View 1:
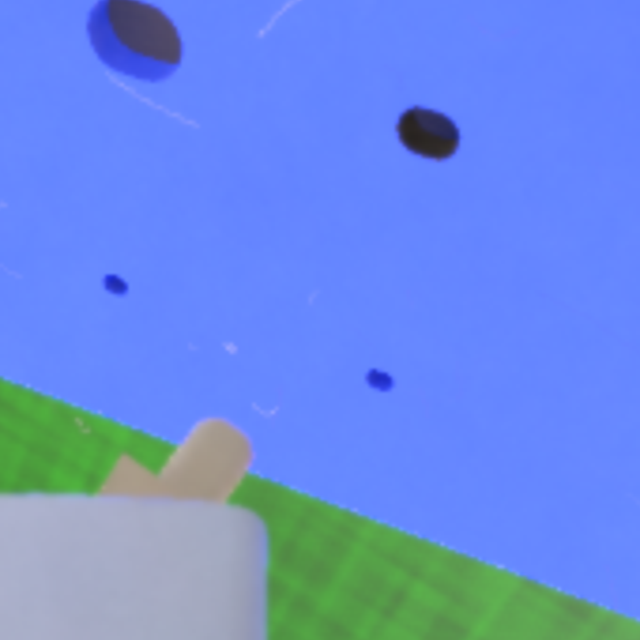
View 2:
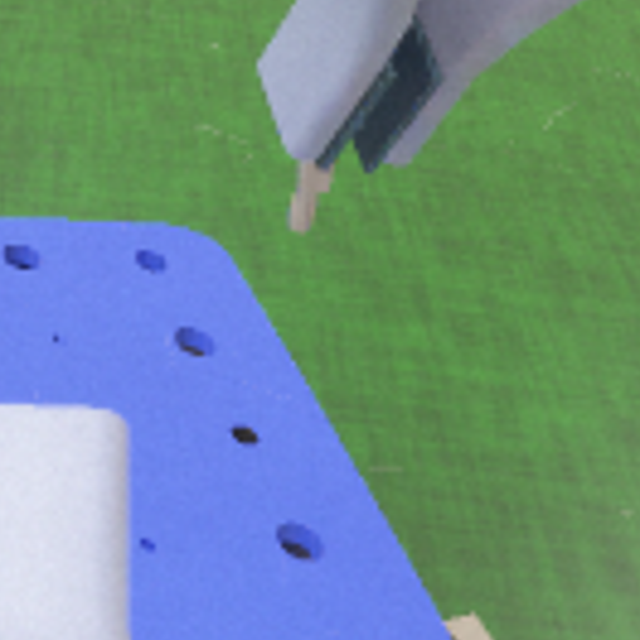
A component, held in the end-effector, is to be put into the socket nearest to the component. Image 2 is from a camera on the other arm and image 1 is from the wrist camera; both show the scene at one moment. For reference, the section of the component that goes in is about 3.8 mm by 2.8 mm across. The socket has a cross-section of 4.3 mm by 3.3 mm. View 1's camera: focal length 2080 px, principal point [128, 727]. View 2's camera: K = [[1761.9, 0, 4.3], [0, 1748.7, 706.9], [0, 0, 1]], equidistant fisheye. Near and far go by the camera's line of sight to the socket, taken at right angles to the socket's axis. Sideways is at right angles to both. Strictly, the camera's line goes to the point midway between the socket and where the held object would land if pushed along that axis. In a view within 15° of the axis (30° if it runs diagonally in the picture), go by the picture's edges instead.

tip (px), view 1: [227, 439]
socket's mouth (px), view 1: [427, 133]
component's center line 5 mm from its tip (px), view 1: [190, 490]
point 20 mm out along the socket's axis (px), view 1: [303, 282]
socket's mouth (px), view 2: [244, 435]
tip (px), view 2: [297, 225]
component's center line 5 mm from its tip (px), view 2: [308, 190]
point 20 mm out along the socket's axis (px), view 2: [283, 309]
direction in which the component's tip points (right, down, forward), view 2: [-0.15, 0.67, 0.72]
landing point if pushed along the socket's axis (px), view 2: [232, 442]
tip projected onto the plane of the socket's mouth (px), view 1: [443, 171]
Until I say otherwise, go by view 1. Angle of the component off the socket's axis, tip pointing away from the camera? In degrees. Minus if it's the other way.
0
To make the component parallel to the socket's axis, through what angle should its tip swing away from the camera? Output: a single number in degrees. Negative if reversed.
0
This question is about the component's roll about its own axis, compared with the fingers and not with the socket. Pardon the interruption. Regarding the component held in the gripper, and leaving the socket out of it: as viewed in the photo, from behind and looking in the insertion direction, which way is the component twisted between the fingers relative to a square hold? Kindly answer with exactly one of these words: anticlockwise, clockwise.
clockwise
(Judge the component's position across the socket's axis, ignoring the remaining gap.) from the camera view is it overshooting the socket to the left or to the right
to the right
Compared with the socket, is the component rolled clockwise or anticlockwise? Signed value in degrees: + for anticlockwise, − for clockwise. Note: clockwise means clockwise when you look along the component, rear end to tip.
-21
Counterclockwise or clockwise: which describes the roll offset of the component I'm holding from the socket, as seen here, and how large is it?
Clockwise, 21°.
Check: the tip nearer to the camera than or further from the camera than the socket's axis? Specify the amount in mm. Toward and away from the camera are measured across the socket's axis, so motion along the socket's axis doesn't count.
further, 1.4 mm
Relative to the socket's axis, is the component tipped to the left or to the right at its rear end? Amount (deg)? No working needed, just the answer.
right, 2°
